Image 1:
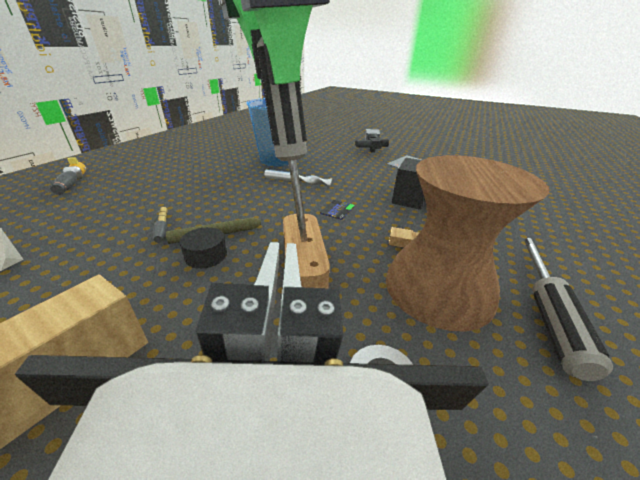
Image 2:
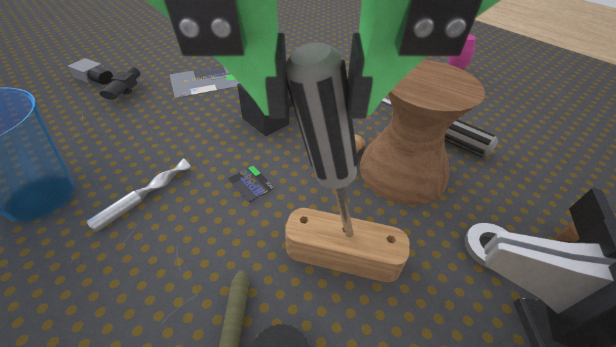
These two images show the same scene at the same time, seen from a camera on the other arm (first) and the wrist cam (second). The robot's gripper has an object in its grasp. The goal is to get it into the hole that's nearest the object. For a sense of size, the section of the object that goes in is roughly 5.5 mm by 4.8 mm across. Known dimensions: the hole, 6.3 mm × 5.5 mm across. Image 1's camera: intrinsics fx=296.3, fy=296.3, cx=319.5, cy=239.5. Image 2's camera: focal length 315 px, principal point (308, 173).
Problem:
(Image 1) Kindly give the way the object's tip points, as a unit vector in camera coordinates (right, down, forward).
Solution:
[0.11, 0.91, 0.40]
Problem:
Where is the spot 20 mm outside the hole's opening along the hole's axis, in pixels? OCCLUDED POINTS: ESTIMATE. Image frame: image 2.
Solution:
(350, 210)
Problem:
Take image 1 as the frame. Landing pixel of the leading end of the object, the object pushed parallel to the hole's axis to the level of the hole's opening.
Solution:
(304, 241)
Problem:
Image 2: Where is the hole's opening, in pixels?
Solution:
(346, 229)
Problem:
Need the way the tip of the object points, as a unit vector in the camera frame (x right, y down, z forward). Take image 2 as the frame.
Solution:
[0.20, 0.64, 0.74]
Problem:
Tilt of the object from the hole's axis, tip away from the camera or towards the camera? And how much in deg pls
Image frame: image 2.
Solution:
Away, 7°
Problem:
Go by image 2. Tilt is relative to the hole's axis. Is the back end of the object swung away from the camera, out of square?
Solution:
No
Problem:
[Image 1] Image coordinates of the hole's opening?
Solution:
(308, 239)
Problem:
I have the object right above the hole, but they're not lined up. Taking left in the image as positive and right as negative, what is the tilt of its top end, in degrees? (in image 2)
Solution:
12°
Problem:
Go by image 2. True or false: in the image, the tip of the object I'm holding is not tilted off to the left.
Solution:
True
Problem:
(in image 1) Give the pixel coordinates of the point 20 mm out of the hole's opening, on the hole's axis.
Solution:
(309, 215)
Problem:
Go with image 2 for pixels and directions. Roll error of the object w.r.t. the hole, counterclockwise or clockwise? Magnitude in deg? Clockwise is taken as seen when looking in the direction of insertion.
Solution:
Can't tell exactly from this view: somewhere between 18° clockwise and 13° counterclockwise. I'd look again from closer, or from another side.
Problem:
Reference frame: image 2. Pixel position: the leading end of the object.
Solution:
(349, 234)
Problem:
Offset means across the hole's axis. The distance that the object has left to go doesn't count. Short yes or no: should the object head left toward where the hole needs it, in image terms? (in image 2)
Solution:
Yes
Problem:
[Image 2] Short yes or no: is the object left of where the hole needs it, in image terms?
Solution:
No
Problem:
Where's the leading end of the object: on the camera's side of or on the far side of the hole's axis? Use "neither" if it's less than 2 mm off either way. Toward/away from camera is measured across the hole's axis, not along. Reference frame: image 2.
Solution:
Camera's side
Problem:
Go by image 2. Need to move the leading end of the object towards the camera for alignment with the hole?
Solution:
No
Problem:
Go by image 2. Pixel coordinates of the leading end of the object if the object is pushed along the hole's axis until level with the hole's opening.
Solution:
(349, 234)
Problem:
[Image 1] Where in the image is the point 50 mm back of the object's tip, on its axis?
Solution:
(293, 171)
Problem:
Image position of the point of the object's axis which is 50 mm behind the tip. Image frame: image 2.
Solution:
(339, 185)
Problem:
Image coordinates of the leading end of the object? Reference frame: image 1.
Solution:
(304, 240)
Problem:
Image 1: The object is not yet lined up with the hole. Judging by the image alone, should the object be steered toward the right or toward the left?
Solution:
Toward the right
